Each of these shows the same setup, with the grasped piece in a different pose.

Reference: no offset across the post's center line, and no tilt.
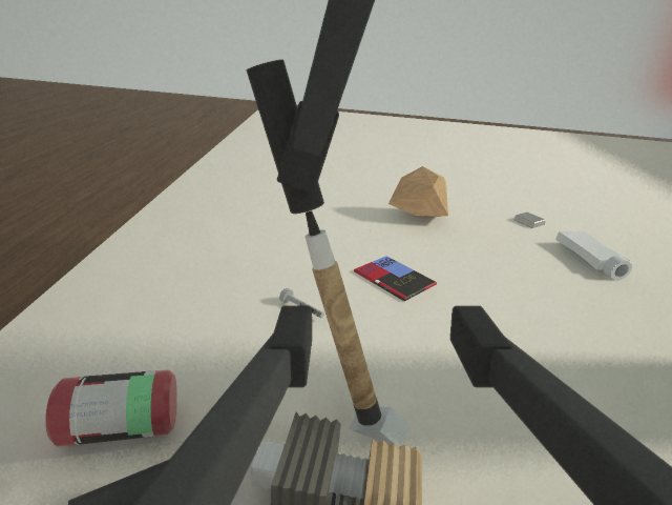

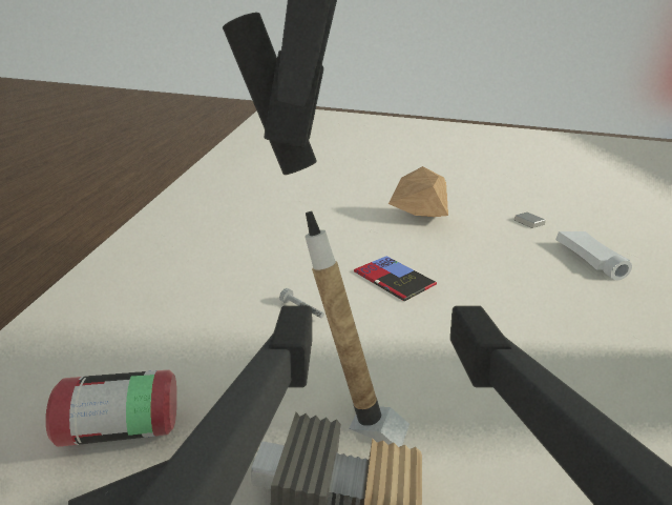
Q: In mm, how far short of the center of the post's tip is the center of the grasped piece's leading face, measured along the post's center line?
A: 18 mm

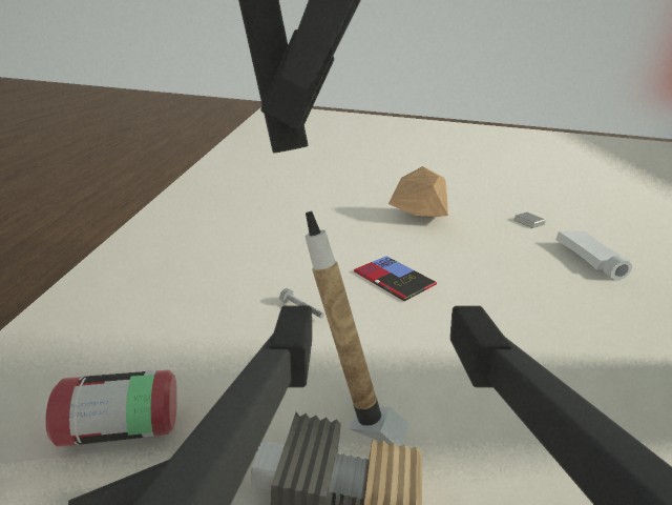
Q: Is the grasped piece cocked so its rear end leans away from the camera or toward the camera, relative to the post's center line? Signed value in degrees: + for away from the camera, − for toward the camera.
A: +3
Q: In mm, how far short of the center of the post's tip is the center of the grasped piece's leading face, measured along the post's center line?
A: 25 mm

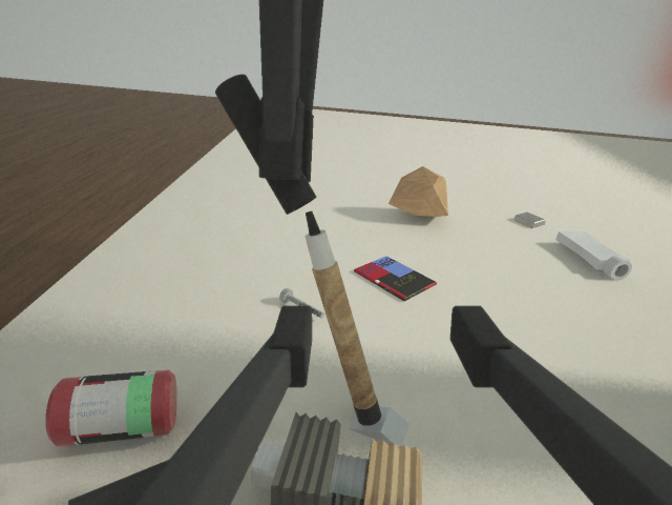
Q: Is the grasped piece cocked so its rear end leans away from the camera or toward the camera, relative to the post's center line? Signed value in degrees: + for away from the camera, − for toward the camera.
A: +15
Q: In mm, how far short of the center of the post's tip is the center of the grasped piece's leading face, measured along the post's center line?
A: 3 mm
